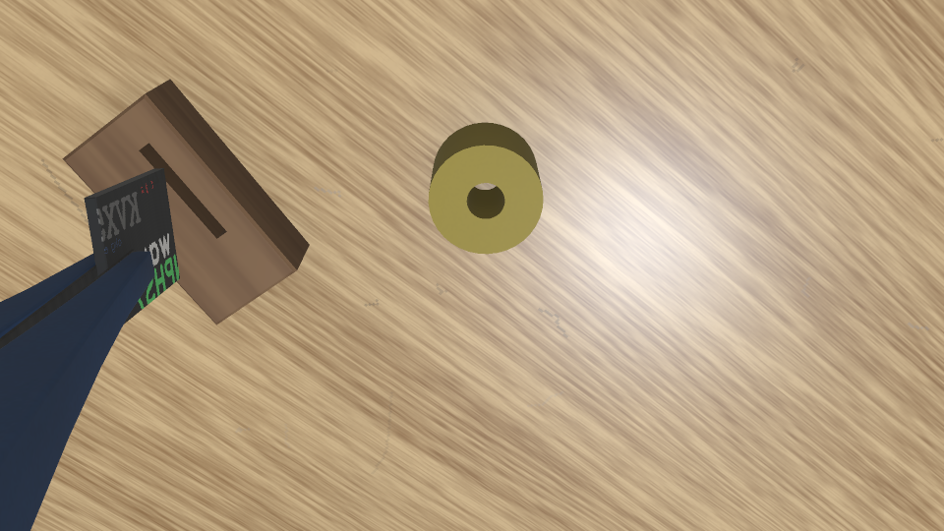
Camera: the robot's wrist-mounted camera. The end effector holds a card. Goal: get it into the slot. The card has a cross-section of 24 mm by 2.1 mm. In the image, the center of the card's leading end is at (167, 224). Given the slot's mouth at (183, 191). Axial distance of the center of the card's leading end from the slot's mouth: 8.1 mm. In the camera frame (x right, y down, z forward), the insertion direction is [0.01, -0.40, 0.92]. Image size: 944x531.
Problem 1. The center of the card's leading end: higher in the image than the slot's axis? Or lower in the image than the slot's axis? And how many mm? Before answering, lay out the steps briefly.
Leading end at (167, 224), slot at (183, 191)
Gap along the axis ≈ 8.1 mm
Pushed straight in, it lands at (180, 211)
Its miss has a component of 19.5 px toward the bottom of the picture
Scale that way ≈ 4.34 px/mm
Offset = 19.5 / 4.34 = 4.5 mm
Answer: 4.5 mm lower
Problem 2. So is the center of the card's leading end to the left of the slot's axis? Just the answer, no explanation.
yes
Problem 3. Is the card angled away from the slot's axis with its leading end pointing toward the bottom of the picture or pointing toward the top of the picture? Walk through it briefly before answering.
Leading end at (167, 224)
30 mm back along its center line: (106, 262)
If it were straight, that would be at (110, 284)
The difference has a component of 22.3 px toward the top of the picture
At about 5.2 px/mm, that's 22.3 / 5.2 = 4.3 mm
Its rear end leans asin(4.3 / 30) = 8° that way, so its leading end points toward the bottom of the picture
Answer: down
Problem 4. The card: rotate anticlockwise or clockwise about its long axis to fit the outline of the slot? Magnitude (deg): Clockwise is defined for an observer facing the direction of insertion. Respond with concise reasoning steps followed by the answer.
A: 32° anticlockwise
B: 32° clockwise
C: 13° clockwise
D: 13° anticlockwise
Across its leading end, its midline runs from (159, 168) to (175, 278)
Matched to the slot, that would run from (130, 178) to (203, 269)
So it's rolled about 32° clockwise
Answer: A
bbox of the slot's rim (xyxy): [138, 142, 227, 238]
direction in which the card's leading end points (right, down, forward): [0.01, -0.27, 0.96]
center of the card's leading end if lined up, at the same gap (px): (171, 204)
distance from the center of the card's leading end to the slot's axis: 4.7 mm
